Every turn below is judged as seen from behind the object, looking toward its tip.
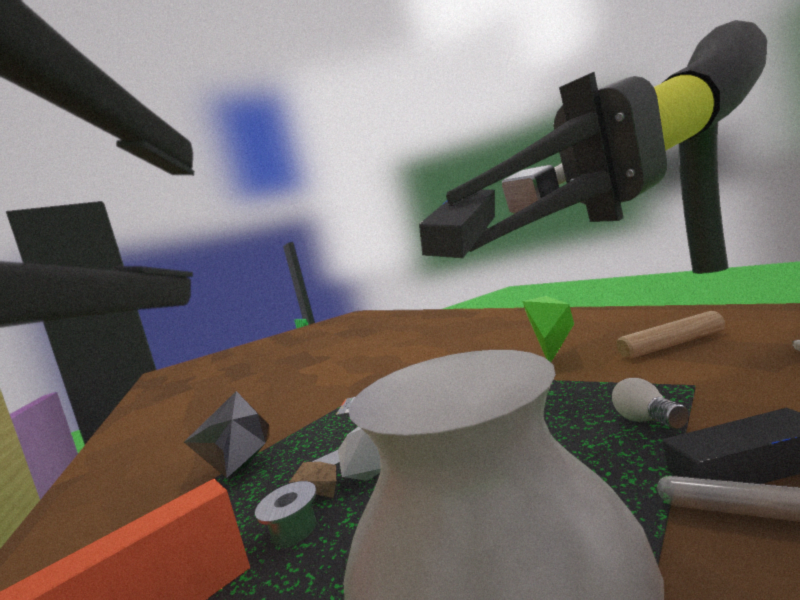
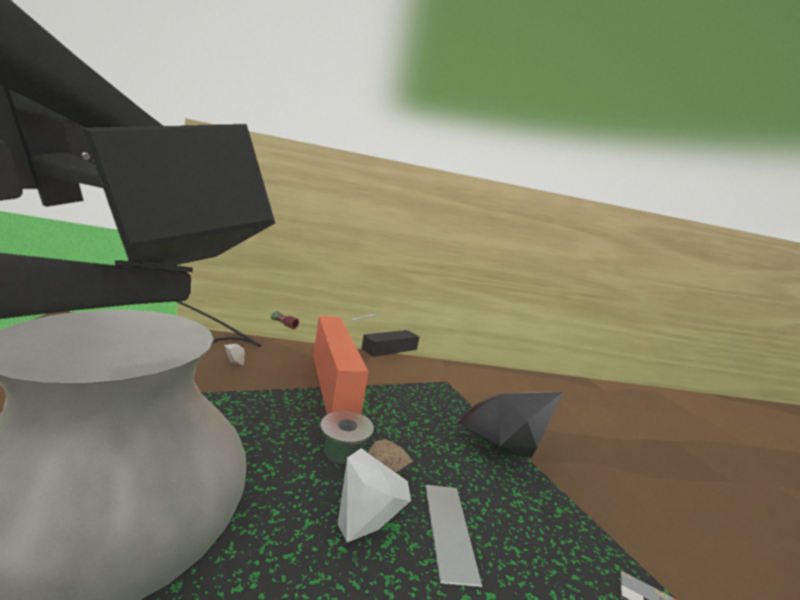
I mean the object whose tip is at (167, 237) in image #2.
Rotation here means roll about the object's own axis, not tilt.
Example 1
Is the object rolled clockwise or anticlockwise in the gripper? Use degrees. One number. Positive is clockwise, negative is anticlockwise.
-17
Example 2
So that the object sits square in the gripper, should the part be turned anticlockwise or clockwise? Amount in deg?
Clockwise, 17°
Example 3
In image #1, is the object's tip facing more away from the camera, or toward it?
Toward
